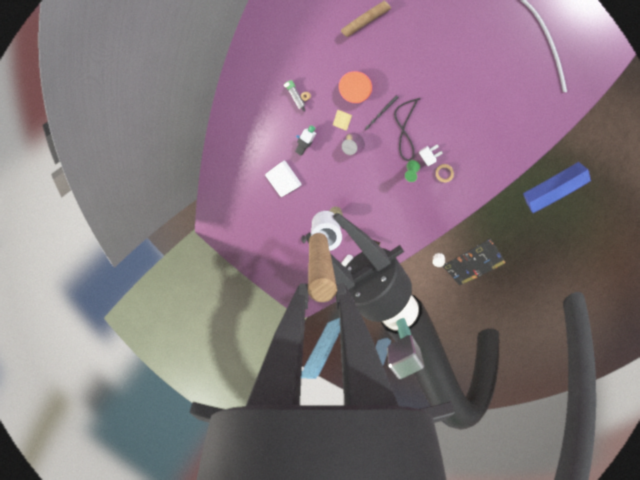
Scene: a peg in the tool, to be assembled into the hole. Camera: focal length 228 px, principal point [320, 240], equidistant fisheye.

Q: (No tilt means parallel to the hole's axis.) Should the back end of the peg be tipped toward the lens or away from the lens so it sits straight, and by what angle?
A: Away from the lens, 6°

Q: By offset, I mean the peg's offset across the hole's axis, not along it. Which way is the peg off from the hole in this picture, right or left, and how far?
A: Left, 7.2 mm

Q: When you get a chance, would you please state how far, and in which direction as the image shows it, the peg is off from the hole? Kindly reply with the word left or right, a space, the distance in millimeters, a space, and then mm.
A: left 7.2 mm

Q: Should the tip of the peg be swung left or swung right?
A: It should be swung right.

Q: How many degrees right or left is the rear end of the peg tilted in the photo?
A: 2° right.

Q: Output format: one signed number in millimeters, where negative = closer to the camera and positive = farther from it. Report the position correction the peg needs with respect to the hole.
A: -2.2

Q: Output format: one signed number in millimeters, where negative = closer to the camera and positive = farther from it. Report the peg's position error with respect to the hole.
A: 2.2
